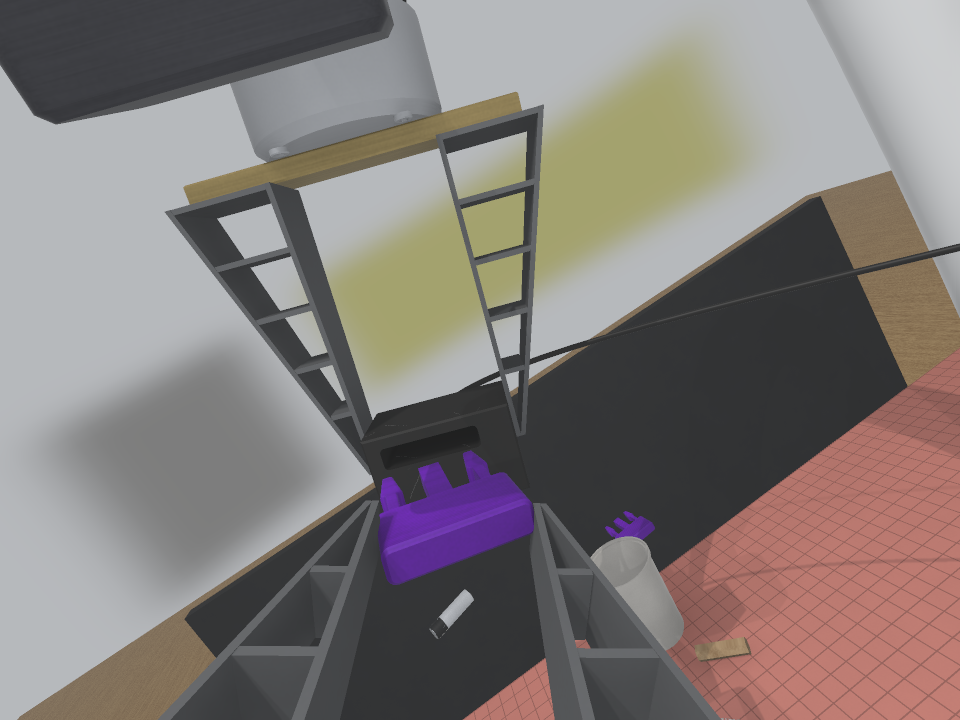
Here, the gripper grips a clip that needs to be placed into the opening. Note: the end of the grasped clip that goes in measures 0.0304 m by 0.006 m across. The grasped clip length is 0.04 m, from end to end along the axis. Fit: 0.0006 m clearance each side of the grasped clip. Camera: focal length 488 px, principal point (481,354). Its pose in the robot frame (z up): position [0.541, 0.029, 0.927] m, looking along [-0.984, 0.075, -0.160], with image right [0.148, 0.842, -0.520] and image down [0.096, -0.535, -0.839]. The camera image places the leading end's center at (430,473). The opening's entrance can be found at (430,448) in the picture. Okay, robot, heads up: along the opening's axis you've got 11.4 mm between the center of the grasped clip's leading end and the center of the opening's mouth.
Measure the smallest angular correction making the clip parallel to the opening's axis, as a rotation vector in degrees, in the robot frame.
[-1, -4, -14]
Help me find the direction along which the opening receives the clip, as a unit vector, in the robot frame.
[-0.99, 0.16, 0.03]
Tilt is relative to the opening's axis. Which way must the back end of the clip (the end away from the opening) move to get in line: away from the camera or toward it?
Away from the camera
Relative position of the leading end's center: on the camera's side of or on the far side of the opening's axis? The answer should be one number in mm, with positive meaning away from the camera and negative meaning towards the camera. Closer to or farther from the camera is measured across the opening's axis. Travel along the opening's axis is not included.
3.1
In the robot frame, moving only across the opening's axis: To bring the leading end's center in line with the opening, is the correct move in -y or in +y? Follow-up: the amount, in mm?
+y, 1.0 mm
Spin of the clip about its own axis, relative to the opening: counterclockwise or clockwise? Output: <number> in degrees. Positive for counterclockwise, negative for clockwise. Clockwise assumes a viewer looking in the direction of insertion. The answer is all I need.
-2
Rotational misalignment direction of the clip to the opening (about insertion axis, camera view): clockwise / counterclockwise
clockwise
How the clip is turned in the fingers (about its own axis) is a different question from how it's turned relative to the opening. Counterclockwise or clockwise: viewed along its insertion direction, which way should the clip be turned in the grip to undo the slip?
It should be turned clockwise in the grip.
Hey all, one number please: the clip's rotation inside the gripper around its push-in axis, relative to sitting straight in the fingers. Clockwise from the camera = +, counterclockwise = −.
-15°
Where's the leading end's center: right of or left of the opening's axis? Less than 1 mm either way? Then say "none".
right
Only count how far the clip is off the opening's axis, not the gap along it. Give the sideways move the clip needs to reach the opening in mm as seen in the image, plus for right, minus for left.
-1.4 mm
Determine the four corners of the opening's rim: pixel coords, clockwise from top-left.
(378,450), (476,424), (482,445), (385,471)
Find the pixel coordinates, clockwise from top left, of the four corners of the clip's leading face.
(381,479), (471,450), (476,468), (387,498)
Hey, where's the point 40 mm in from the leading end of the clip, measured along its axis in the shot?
(462,542)
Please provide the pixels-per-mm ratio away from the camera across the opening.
3.0
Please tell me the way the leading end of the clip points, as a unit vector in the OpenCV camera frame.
[-0.27, -0.13, 0.95]
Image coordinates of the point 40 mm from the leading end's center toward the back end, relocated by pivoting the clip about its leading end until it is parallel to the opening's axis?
(415,556)
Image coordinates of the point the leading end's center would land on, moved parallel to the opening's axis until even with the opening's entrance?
(433,457)
